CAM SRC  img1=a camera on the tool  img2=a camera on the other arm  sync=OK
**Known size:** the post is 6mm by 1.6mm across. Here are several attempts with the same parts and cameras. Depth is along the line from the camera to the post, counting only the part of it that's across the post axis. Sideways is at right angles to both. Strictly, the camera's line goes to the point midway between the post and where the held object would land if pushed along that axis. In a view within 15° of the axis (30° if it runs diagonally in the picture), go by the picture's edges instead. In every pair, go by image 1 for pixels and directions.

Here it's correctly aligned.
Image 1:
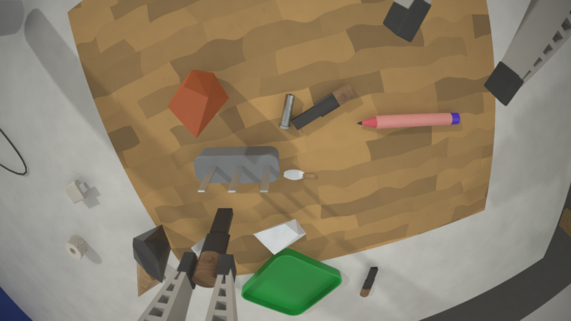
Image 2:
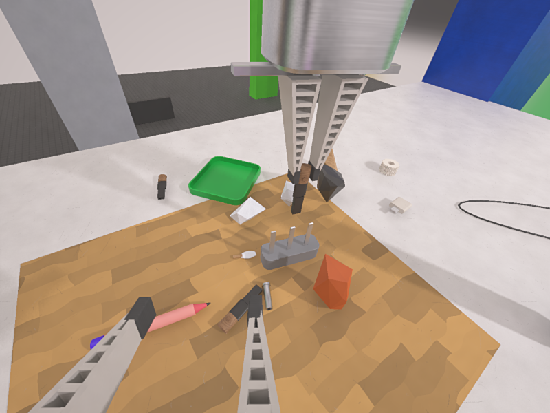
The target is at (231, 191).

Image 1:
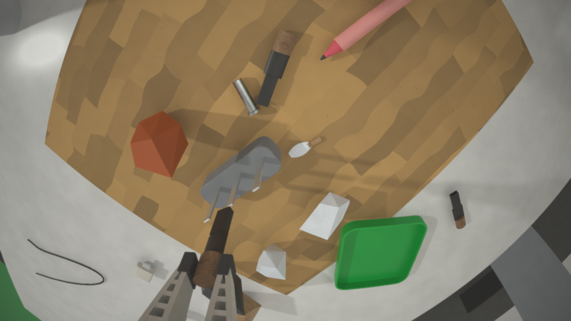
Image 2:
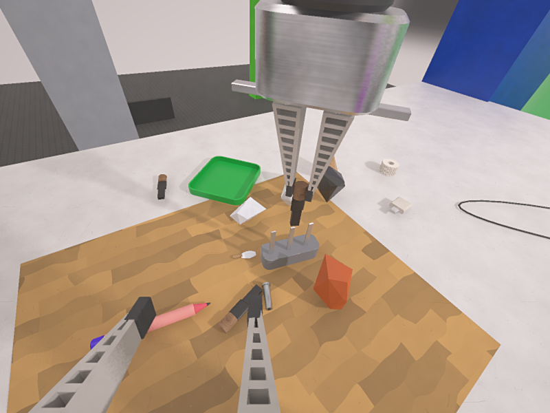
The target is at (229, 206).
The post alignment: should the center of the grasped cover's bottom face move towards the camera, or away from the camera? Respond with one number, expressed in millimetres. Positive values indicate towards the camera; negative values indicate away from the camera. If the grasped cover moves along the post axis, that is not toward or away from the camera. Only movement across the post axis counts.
-1.1
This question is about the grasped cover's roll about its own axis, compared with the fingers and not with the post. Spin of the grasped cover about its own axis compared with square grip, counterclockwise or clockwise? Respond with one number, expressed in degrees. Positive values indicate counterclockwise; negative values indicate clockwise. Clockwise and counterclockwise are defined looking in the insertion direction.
25.0

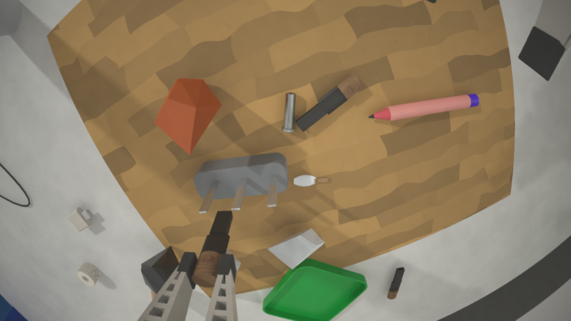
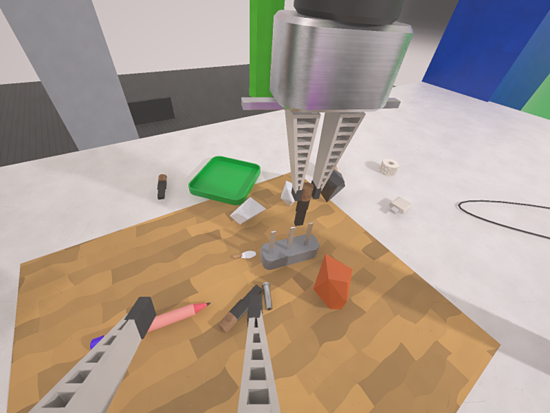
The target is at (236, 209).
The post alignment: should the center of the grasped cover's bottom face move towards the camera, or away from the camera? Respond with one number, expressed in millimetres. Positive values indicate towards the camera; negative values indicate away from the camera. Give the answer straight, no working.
5.3
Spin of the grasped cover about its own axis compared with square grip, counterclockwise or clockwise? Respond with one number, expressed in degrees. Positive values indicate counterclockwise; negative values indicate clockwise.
2.1

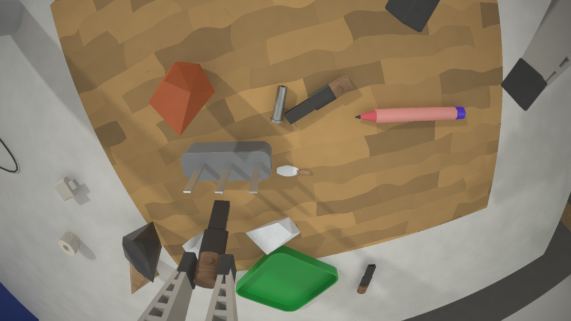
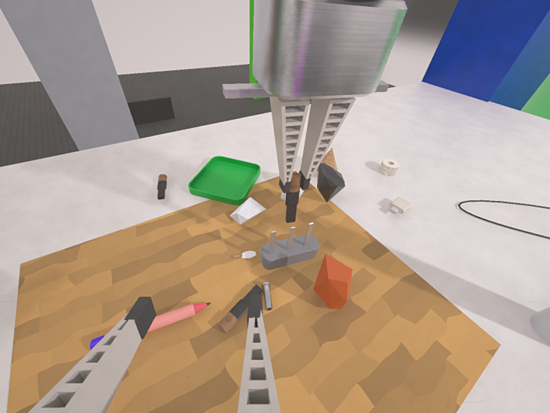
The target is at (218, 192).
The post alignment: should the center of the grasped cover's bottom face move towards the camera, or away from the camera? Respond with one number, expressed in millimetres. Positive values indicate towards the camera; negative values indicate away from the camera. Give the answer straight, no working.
-2.8
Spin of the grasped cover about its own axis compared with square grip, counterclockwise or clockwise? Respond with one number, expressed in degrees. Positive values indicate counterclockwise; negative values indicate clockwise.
-5.4

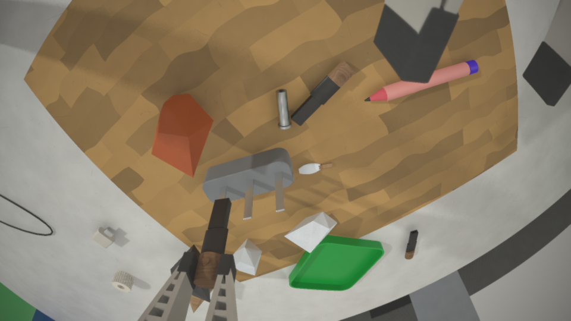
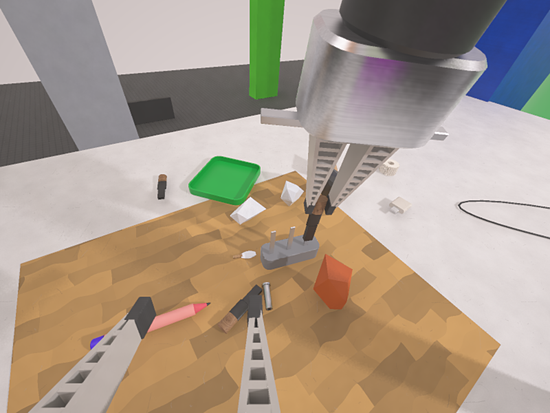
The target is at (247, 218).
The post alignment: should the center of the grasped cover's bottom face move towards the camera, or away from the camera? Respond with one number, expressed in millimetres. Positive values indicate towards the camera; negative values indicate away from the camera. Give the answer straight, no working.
-16.6
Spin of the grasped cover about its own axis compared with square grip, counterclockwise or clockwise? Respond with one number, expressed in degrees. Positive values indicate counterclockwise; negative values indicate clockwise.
11.0
